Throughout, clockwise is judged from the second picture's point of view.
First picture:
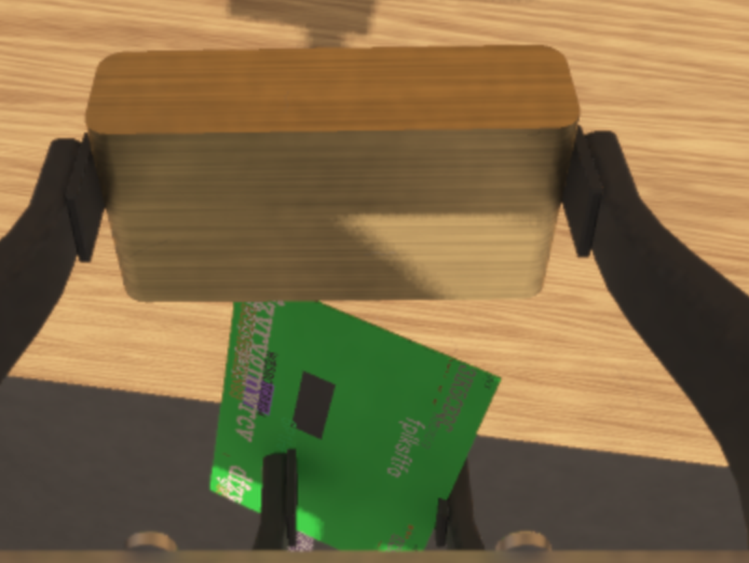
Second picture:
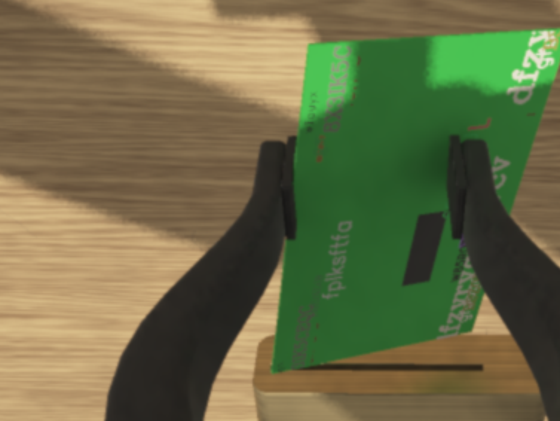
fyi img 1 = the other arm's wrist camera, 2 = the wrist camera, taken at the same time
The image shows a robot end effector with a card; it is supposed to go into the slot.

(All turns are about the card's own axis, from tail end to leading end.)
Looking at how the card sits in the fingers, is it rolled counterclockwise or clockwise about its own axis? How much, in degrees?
Counterclockwise, 23°

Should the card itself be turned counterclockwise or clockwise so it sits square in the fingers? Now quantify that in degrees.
Clockwise, 23°
